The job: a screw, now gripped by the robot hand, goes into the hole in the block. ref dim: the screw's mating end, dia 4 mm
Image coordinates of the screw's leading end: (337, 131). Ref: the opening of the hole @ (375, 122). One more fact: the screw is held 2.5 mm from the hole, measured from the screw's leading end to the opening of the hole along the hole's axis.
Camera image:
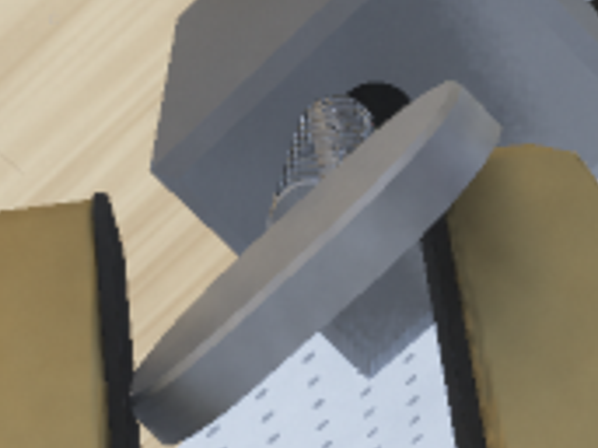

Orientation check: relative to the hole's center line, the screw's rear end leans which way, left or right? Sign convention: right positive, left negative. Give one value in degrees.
-3
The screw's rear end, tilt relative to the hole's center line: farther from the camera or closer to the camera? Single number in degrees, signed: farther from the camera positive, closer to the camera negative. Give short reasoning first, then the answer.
Leading end at (337, 131)
30 mm back along its center line: (301, 282)
If it were straight, that would be at (366, 371)
The difference has a component of 94.3 px closer to the camera
At about 25.24 px/mm, that's 94.3 / 25.24 = 3.7 mm
Its rear end leans asin(3.7 / 30) = 7° that way, so its leading end points farther from the camera
=> -7
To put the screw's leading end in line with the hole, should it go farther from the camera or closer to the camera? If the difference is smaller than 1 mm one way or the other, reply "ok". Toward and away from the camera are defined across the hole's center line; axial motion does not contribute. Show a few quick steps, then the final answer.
Leading end at (337, 131), hole at (375, 122)
Gap along the axis ≈ 2.5 mm
Pushed straight in, it lands at (335, 117)
Its miss has a component of 11.9 px closer to the camera
Scale that way ≈ 18.11 px/mm
Offset = 11.9 / 18.11 = 0.7 mm
=> ok
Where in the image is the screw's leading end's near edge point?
(331, 94)
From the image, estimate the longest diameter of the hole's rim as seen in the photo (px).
85
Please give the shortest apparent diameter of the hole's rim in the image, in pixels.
80
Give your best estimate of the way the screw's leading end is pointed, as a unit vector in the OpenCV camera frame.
[0.13, -0.21, 0.97]
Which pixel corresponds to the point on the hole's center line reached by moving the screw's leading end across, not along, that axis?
(377, 137)
